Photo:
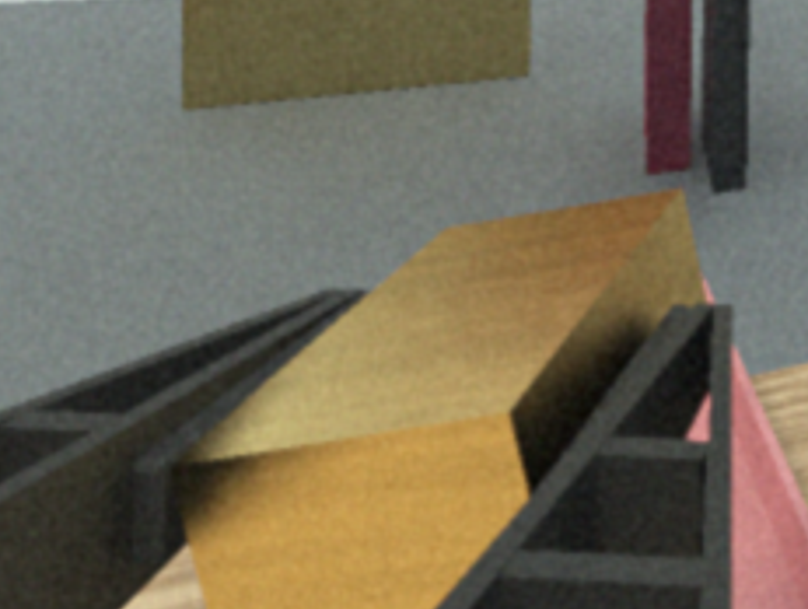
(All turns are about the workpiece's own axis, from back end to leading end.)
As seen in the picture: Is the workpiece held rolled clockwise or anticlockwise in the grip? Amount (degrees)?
12 degrees anticlockwise
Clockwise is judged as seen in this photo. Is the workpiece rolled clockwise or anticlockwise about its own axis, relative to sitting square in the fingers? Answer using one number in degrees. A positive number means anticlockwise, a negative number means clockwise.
+12
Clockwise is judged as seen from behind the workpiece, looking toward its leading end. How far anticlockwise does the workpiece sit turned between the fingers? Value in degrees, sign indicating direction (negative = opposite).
+12
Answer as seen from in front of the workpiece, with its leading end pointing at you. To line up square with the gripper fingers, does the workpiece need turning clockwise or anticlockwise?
Anticlockwise
